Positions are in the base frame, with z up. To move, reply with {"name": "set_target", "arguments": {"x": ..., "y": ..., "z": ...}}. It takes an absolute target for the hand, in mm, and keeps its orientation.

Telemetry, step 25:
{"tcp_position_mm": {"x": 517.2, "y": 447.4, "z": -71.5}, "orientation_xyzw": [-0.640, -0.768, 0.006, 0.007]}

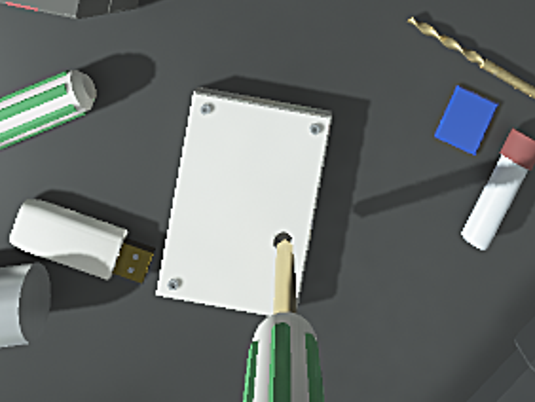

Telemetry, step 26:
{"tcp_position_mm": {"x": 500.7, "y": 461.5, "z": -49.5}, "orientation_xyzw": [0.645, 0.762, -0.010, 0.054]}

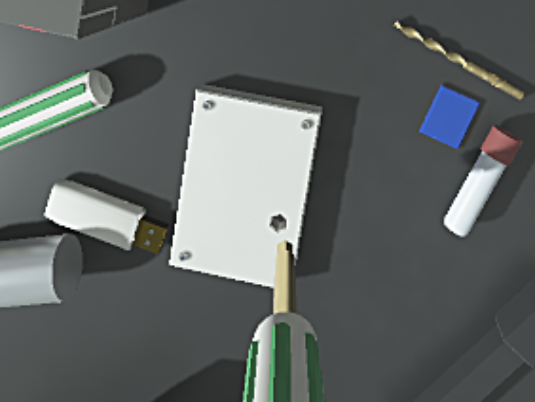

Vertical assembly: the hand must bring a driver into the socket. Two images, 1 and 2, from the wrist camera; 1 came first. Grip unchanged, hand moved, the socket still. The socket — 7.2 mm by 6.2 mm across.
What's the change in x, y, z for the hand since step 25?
{"x": -16.5, "y": 14.1, "z": 22.0}
